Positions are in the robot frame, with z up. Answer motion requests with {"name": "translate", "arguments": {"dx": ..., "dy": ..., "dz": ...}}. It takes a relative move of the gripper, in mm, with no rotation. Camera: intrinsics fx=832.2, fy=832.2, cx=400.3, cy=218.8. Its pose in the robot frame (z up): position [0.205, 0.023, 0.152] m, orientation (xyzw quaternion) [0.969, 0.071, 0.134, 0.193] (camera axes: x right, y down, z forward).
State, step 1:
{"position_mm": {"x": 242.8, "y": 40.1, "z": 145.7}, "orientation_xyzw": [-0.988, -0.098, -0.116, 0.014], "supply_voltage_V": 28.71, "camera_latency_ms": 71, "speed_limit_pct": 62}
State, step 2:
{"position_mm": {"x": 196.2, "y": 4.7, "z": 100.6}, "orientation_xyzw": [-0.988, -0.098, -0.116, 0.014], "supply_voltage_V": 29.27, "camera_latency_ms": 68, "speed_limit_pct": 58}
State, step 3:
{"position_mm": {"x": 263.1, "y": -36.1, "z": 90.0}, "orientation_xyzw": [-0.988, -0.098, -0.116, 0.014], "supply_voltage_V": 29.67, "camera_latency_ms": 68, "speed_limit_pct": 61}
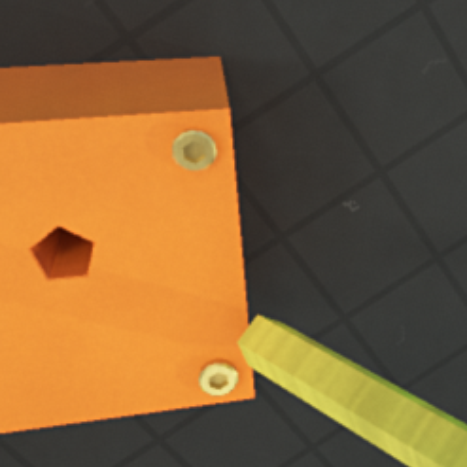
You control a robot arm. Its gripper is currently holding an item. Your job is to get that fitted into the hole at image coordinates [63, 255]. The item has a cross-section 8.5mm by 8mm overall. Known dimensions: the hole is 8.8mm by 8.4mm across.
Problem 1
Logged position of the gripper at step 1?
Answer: {"x": 242.8, "y": 40.1, "z": 145.7}

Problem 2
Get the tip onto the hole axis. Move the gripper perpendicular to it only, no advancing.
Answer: {"name": "translate", "arguments": {"dx": -29.7, "dy": 11.3, "dz": 0.0}}

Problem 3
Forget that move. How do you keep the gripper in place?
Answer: {"name": "translate", "arguments": {"dx": 0.0, "dy": 0.0, "dz": 0.0}}
